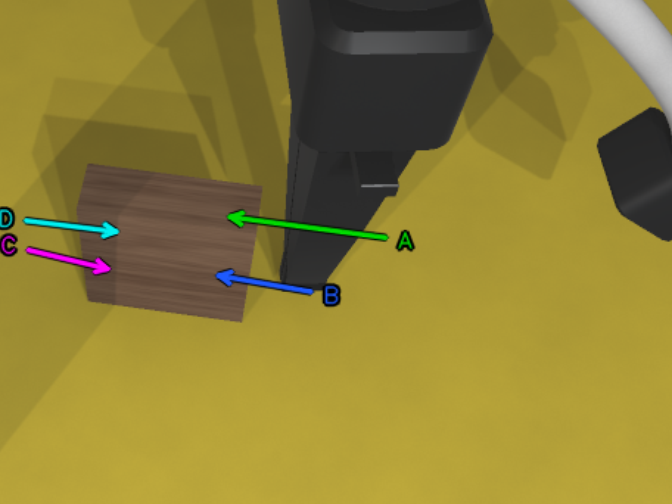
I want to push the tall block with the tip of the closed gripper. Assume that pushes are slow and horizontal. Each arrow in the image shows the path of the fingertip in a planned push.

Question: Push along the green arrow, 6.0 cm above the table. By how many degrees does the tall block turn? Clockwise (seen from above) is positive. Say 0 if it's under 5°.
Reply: 0
